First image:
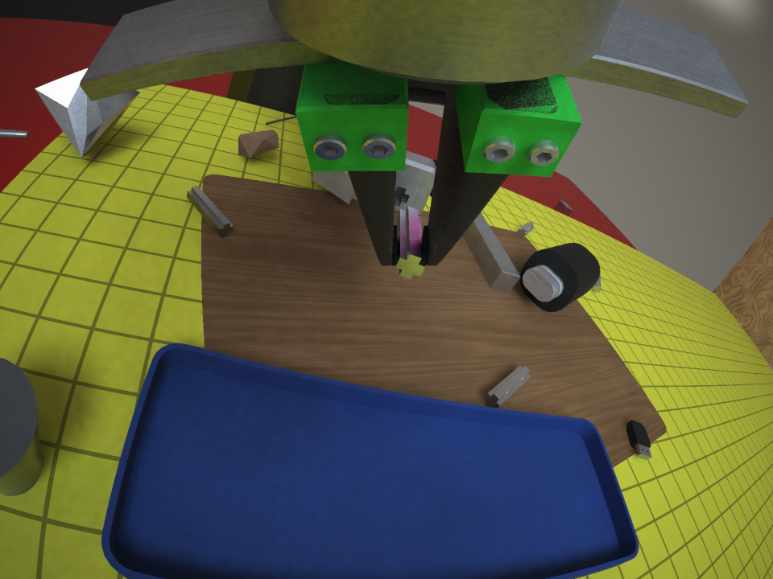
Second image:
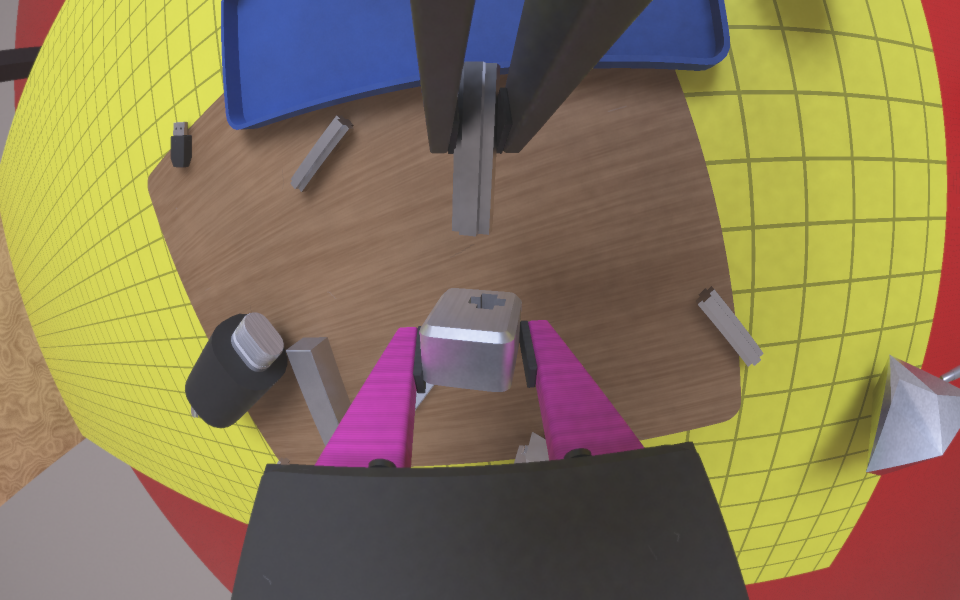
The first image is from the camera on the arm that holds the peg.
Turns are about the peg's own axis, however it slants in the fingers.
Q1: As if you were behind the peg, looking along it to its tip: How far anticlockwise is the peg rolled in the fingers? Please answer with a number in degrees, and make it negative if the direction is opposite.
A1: -22
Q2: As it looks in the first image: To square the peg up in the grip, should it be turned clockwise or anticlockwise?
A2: anticlockwise
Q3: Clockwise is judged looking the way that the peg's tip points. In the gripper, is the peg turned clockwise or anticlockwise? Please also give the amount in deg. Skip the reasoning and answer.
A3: clockwise, 22°
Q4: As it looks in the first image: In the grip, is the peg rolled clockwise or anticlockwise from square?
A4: clockwise
